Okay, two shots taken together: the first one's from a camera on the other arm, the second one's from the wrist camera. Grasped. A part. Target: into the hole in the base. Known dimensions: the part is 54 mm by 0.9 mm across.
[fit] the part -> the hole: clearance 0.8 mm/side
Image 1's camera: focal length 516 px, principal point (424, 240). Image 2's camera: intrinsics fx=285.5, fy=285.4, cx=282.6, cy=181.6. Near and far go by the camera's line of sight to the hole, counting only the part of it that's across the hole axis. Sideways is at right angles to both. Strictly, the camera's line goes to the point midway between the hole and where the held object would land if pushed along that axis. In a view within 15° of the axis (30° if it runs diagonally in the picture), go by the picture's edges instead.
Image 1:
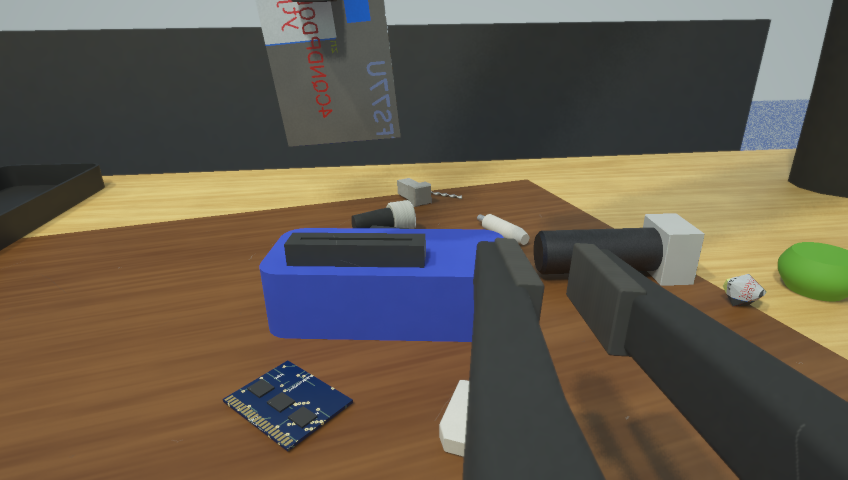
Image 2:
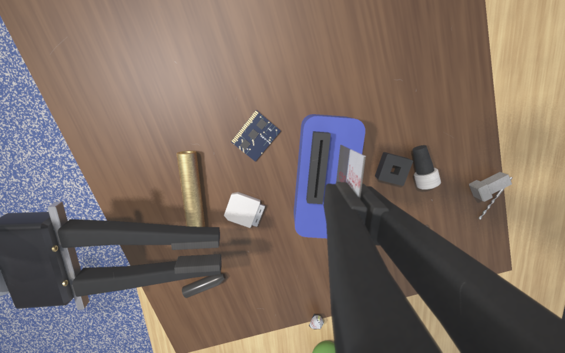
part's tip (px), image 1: (344, 142)
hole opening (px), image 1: (356, 238)
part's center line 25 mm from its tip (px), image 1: (334, 88)
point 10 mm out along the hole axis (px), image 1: (354, 220)
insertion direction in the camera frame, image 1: [0.01, 0.92, 0.40]
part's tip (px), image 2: (336, 179)
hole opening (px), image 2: (318, 169)
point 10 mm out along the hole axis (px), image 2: (319, 172)
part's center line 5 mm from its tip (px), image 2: (337, 180)
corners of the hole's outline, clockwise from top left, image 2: (320, 139), (323, 140), (316, 197), (314, 197)
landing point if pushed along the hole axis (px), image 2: (327, 166)
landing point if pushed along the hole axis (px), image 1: (351, 232)
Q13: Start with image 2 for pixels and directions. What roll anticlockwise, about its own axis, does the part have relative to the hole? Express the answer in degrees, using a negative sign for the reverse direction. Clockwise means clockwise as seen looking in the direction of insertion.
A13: 0
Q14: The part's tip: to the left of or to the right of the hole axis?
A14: right
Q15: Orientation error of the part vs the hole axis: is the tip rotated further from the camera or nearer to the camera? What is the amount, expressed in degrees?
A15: 6° further
